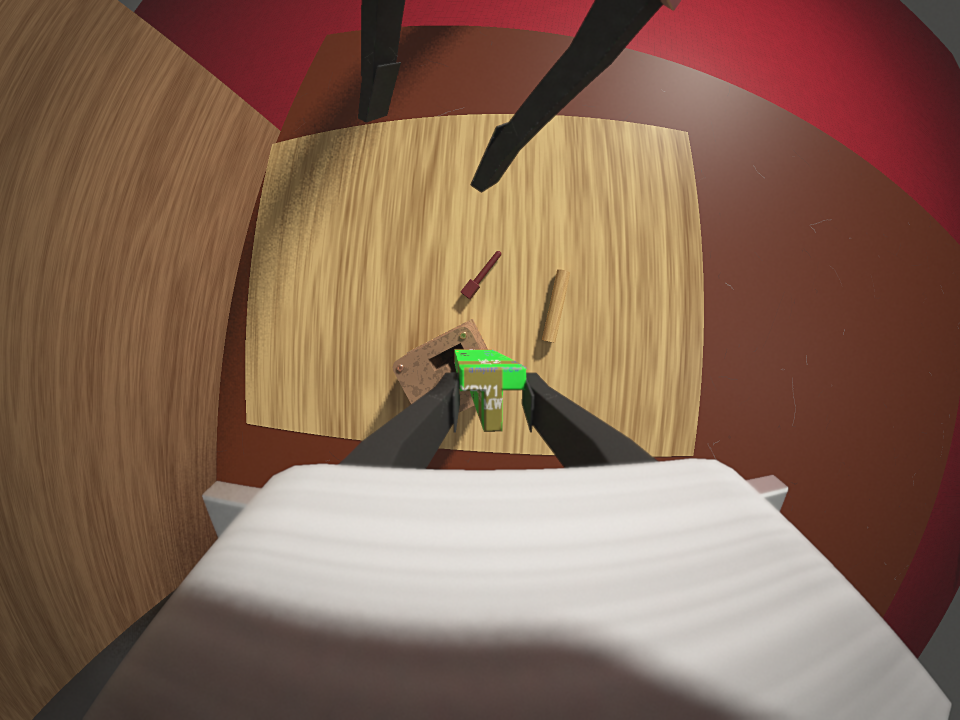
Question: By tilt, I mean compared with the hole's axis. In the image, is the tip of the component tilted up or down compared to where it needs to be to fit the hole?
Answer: down
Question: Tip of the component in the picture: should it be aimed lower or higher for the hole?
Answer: higher
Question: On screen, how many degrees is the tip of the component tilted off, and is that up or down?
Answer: 4°, down
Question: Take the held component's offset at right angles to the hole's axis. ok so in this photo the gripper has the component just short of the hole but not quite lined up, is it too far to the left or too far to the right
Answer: too far to the right
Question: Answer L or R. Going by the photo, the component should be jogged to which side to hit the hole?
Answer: L
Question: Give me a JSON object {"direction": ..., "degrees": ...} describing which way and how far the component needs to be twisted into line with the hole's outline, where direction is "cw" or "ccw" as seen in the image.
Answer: {"direction": "ccw", "degrees": 27}
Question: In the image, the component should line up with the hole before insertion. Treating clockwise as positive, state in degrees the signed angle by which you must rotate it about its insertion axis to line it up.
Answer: -27°
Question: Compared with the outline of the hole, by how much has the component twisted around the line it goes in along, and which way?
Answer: Clockwise, 27°.
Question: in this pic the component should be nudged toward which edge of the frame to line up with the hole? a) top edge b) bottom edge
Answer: b
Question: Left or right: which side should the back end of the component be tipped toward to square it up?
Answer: Left
